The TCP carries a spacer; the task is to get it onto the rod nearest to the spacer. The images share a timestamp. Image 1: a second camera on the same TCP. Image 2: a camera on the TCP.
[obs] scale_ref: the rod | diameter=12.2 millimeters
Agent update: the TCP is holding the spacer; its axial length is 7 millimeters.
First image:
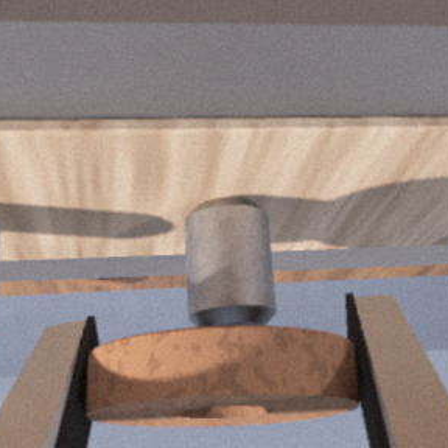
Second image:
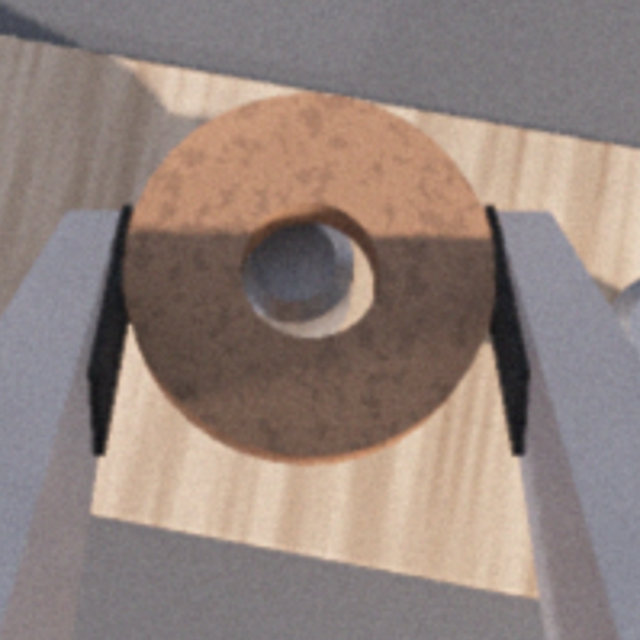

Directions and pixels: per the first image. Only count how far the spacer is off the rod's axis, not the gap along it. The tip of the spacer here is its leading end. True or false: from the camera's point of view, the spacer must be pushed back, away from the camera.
True

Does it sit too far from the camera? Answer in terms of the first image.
No.

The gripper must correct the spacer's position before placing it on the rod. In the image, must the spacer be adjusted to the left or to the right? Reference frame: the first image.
To the right

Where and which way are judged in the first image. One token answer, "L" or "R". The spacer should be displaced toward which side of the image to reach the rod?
R

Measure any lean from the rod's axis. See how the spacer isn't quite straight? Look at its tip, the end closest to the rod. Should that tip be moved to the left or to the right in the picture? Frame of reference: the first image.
Left
